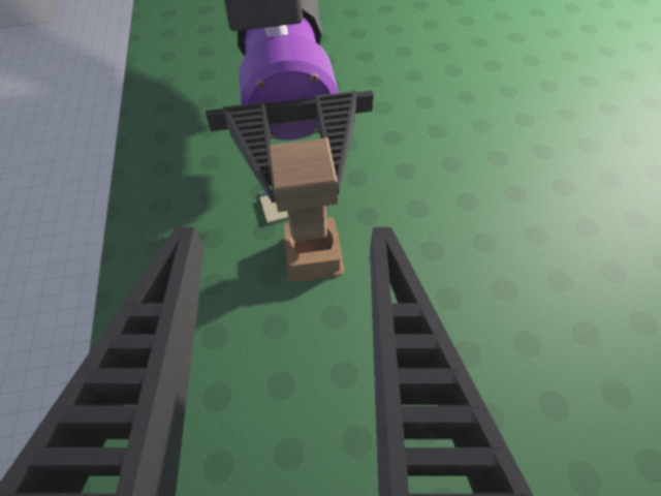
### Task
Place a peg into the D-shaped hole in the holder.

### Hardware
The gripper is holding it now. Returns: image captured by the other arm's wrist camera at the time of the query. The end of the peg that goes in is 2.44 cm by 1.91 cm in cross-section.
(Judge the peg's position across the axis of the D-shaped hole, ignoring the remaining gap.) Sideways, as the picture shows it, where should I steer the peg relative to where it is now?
Further right
